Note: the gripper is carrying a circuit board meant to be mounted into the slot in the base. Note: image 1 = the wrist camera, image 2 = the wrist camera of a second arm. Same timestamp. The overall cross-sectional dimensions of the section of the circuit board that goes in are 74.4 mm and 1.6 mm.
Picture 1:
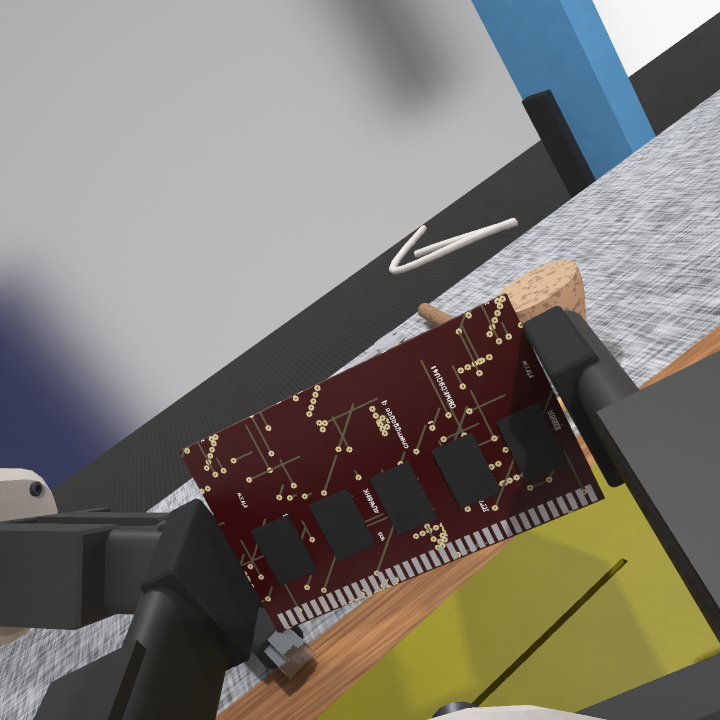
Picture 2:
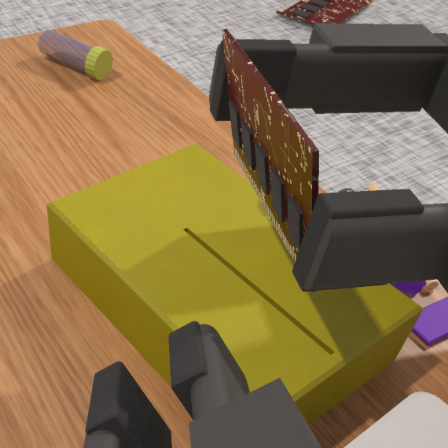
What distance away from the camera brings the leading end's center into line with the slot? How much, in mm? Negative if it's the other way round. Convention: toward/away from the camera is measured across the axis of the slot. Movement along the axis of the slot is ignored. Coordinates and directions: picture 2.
0.0
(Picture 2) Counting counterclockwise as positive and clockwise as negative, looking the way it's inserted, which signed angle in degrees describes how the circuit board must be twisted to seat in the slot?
27°
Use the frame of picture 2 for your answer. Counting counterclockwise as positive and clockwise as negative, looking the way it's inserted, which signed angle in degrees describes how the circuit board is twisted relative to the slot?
-27°
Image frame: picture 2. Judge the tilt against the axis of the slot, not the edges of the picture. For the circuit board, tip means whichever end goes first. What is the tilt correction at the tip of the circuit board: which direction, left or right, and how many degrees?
Left, 13°
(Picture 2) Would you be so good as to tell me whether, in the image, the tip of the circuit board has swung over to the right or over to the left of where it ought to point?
It has swung 13° over to the right.
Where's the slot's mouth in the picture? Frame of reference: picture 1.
(508, 672)
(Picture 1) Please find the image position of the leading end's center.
(434, 567)
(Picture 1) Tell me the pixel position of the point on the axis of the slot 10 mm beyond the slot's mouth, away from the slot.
(486, 641)
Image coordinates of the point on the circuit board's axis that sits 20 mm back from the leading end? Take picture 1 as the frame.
(390, 483)
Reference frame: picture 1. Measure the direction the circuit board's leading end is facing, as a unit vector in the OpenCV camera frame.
[0.45, 0.89, 0.11]
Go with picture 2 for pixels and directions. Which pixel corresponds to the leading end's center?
(270, 213)
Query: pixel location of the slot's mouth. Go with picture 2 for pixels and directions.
(252, 285)
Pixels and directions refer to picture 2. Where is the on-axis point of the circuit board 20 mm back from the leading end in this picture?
(267, 160)
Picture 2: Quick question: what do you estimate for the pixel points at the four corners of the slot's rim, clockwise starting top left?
(185, 231), (189, 229), (332, 349), (327, 352)
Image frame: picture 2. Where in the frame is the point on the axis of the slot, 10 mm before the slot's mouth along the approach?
(257, 265)
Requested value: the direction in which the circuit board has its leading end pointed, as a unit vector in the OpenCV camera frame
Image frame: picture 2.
[0.18, 0.69, 0.70]
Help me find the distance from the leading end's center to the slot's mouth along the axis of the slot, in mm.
32.6
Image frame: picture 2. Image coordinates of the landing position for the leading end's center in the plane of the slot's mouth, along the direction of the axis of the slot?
(252, 285)
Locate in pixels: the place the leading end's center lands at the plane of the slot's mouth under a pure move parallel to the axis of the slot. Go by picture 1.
(508, 672)
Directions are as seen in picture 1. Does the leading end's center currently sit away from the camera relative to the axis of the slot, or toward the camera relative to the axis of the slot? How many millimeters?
0.0 mm
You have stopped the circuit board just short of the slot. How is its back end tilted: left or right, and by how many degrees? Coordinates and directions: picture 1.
Right, 8°
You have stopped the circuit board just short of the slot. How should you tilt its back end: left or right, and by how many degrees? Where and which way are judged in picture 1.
Left, 8°
